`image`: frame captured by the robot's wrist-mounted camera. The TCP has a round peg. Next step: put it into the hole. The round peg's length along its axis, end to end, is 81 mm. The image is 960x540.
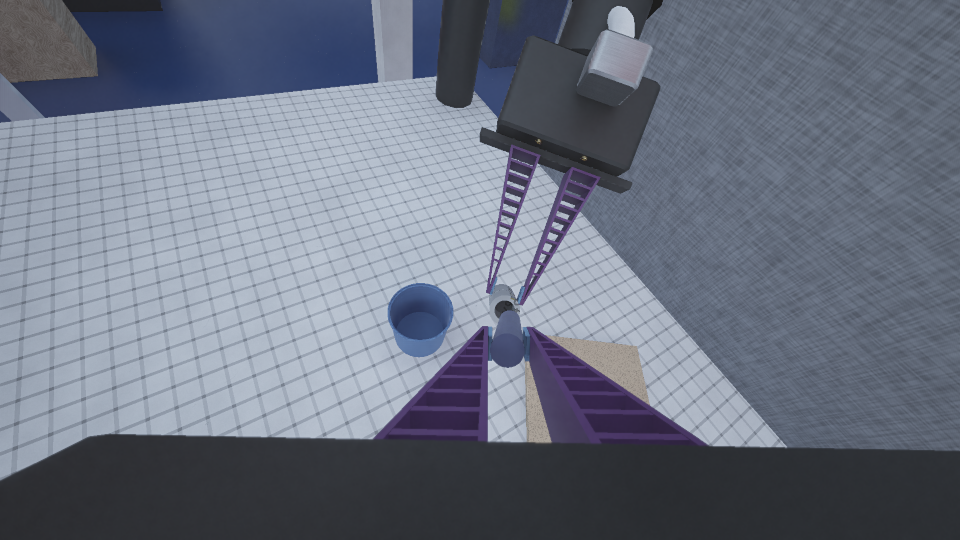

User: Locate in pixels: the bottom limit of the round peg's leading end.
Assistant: (509, 331)
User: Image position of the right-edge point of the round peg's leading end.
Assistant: (520, 321)
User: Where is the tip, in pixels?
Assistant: (509, 320)
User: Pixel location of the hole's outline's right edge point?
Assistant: (515, 310)
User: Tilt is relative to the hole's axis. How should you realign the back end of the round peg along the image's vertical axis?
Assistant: Tilt it down
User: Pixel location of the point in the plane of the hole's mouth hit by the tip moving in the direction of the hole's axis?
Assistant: (507, 312)
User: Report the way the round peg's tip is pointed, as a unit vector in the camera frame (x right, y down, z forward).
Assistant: [0.10, -0.02, 1.00]
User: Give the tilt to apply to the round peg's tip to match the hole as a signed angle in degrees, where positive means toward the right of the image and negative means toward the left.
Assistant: -4°
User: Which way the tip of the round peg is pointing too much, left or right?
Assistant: It points too much to the right.
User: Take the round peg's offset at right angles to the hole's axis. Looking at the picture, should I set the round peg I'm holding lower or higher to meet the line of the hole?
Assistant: higher
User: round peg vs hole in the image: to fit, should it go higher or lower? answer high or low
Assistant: high
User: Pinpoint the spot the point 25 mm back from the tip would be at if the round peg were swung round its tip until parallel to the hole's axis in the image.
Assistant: (512, 332)
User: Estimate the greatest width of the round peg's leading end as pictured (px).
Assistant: 21
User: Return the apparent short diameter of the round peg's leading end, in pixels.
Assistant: 21
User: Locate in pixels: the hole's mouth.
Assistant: (504, 310)
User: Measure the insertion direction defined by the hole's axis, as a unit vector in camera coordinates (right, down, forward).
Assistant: [0.02, -0.13, 0.99]
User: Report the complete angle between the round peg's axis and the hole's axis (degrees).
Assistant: 8
